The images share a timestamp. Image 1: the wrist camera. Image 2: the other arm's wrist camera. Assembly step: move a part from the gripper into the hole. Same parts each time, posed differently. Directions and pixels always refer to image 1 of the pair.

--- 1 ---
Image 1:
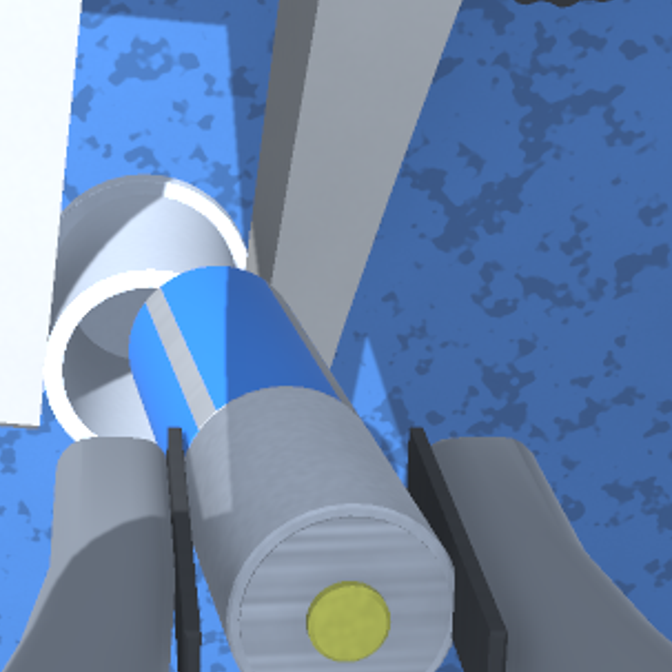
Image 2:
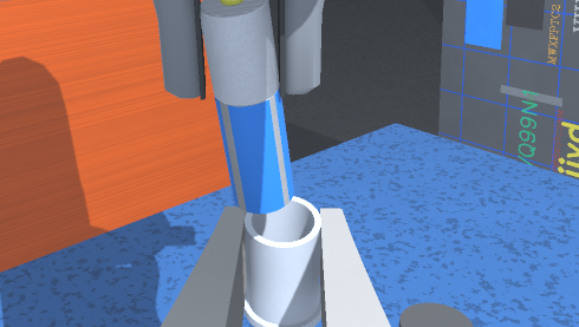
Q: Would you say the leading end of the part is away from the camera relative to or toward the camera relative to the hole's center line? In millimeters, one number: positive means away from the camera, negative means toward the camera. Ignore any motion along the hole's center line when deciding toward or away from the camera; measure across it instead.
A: -6.9
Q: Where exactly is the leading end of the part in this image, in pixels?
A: (212, 346)
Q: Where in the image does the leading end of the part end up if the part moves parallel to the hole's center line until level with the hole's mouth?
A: (204, 293)
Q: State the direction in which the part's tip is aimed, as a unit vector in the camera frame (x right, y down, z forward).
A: [-0.11, -0.28, 0.95]

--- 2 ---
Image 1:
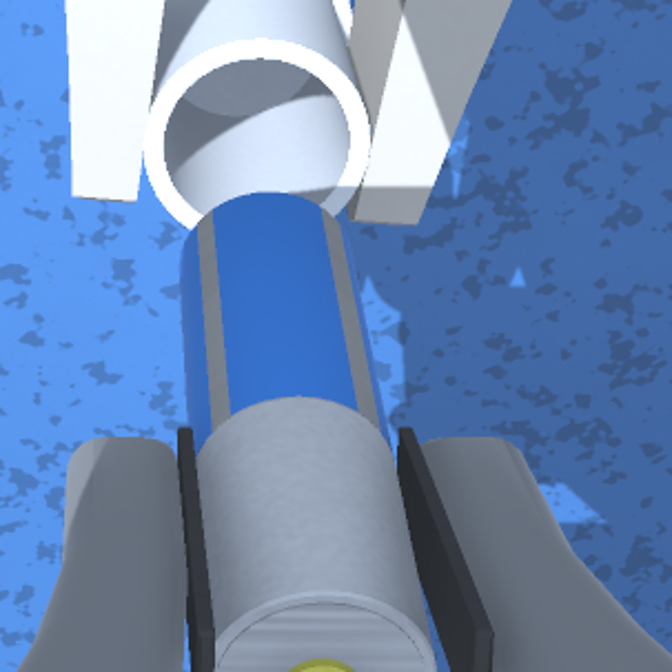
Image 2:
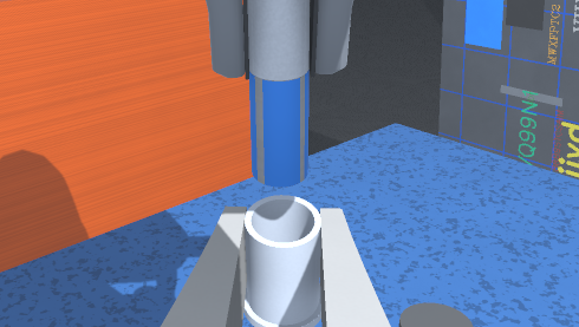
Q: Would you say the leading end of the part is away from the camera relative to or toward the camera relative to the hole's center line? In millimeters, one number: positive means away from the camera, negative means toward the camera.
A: 6.1
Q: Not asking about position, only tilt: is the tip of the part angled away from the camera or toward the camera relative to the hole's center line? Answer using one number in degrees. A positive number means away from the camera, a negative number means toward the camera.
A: -4
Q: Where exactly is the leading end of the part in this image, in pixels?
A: (265, 265)
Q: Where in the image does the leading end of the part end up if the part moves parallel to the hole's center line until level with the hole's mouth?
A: (257, 211)
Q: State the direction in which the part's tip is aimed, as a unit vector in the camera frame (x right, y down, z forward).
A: [0.00, -0.51, 0.86]
